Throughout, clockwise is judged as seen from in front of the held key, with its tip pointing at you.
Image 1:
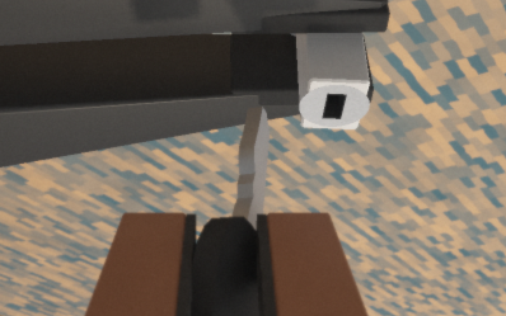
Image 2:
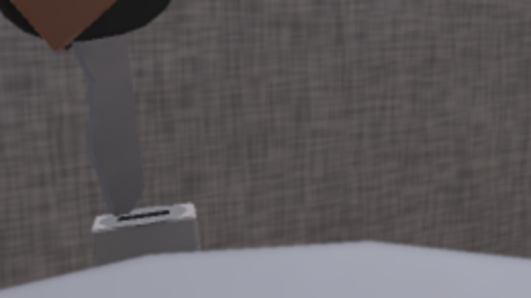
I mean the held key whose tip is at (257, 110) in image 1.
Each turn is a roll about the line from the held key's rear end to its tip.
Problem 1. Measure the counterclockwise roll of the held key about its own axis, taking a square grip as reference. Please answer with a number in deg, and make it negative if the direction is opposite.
-21

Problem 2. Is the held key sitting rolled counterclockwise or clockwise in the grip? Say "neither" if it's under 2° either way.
clockwise
